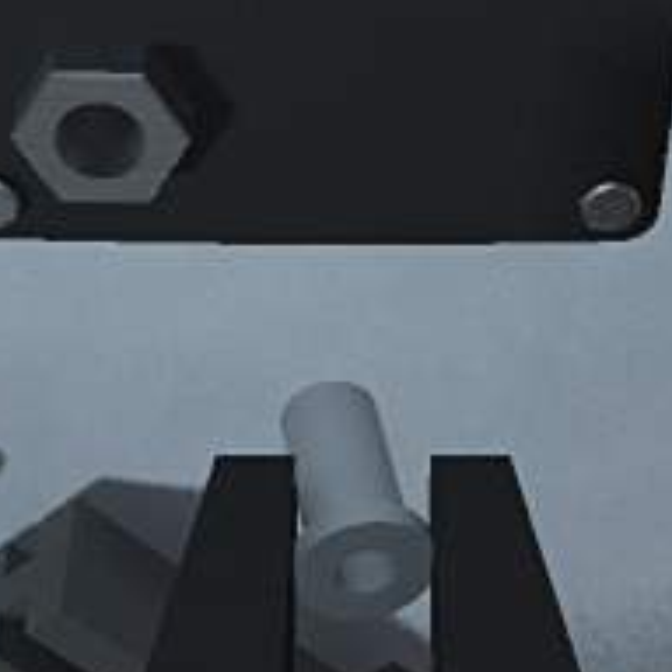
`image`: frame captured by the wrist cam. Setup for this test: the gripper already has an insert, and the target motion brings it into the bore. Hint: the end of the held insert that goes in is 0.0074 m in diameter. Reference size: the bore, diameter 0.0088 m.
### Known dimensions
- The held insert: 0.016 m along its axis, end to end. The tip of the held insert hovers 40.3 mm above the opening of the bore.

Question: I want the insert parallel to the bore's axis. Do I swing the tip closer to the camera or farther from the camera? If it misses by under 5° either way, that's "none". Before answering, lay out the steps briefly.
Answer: Tip at (329, 417)
10 mm back along its center line: (351, 508)
If it were straight, that would be at (331, 511)
The difference has a component of 2.4 px closer to the camera
At about 9.65 px/mm, that's 2.4 / 9.65 = 0.2 mm
Its back end leans asin(0.2 / 10) = 1° that way, so its tip points farther from the camera
Answer: none

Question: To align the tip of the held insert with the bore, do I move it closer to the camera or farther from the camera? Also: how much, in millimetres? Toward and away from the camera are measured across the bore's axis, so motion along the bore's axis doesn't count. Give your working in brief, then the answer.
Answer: Tip at (329, 417), bore at (100, 141)
Gap along the axis ≈ 40.3 mm
Pushed straight in, it lands at (322, 124)
Its miss has a component of 34.2 px closer to the camera
Scale that way ≈ 8.78 px/mm
Offset = 34.2 / 8.78 = 3.9 mm
Answer: farther, 3.9 mm

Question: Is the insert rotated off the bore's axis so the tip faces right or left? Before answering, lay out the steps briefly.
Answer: Tip at (329, 417)
10 mm back along its center line: (351, 508)
If it were straight, that would be at (331, 511)
The difference has a component of 19.9 px right
At about 14.06 px/mm, that's 19.9 / 14.06 = 1.4 mm
Its back end leans asin(1.4 / 10) = 8° that way, so its tip points left
Answer: left

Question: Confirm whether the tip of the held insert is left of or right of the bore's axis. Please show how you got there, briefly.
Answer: Tip at (329, 417), bore at (100, 141)
Gap along the axis ≈ 40.3 mm
Pushed straight in, it lands at (322, 124)
Its miss has a component of 220.8 px right
Scale that way ≈ 10.66 px/mm
Offset = 220.8 / 10.66 = 20.7 mm
Answer: right

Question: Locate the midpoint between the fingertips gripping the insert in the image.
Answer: (362, 489)

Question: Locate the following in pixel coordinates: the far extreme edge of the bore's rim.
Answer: (98, 178)

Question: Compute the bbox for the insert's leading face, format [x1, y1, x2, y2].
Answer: [280, 380, 377, 452]

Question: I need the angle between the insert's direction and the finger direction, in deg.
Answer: 10°
